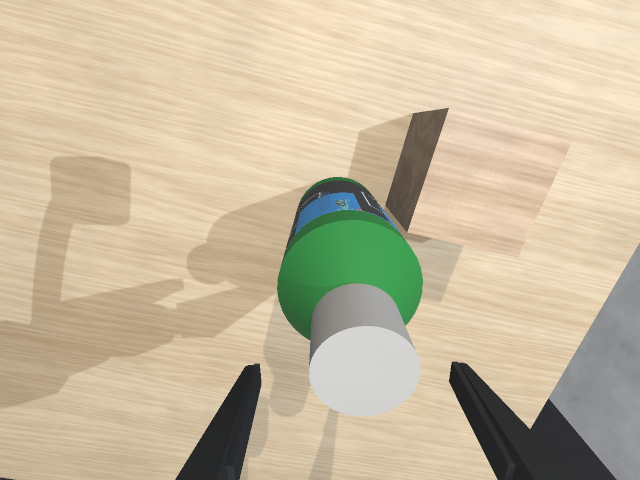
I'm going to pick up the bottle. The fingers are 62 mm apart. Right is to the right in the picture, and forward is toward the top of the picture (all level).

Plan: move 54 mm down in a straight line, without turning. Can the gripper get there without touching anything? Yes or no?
Yes
